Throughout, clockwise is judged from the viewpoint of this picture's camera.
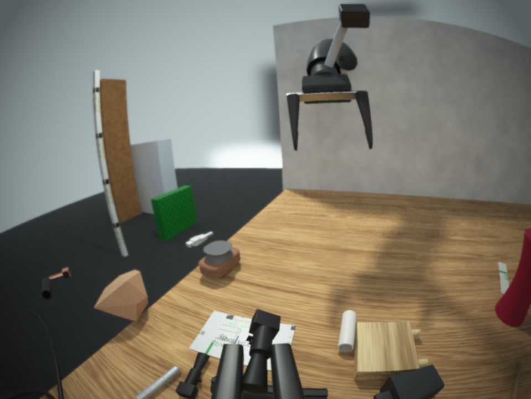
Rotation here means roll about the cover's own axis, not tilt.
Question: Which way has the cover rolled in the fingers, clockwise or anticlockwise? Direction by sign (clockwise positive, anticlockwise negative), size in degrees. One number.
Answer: 19

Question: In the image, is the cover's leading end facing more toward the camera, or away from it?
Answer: away
